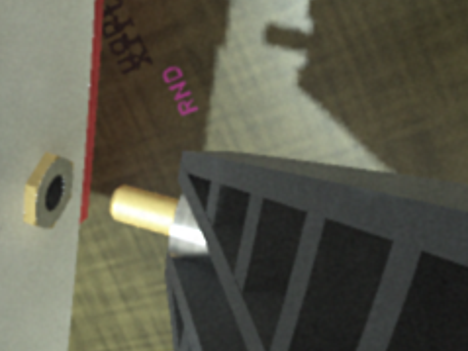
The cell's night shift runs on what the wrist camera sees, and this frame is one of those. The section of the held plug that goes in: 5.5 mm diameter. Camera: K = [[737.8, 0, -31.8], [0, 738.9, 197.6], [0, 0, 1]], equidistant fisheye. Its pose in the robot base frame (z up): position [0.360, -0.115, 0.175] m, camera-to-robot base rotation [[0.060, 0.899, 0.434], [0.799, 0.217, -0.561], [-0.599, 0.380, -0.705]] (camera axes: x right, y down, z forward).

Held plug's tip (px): (114, 201)
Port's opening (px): (54, 193)
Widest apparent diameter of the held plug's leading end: 25 px
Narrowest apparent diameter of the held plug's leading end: 7 px
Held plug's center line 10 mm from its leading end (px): (175, 217)
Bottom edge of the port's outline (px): (48, 211)
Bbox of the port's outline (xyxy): [44, 174, 64, 211]
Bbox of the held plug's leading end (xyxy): [110, 189, 119, 213]
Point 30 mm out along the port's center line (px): (235, 253)
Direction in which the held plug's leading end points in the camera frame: [-0.85, -0.25, 0.47]
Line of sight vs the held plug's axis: 73°

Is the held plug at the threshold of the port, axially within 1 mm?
No
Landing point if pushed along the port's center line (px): (65, 185)

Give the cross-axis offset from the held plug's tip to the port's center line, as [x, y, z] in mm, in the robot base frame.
[-0.1, 0.0, 3.6]

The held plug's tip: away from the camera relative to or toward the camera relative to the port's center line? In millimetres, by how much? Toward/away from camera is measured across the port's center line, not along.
Away, 3.1 mm

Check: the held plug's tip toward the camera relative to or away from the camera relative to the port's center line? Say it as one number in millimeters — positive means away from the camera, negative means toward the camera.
3.1

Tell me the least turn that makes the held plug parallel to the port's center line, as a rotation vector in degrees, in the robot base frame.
[4, 0, 0]

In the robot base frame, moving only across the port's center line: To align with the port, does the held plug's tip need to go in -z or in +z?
+z

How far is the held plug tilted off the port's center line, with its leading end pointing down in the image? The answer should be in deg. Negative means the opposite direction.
2

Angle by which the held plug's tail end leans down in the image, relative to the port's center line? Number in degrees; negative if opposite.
-2

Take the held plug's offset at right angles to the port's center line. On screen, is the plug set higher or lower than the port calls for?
higher

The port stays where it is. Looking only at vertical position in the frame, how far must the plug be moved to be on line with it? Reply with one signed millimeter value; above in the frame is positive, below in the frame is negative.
-1.7 mm

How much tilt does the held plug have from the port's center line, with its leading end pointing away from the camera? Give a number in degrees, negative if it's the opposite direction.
-4
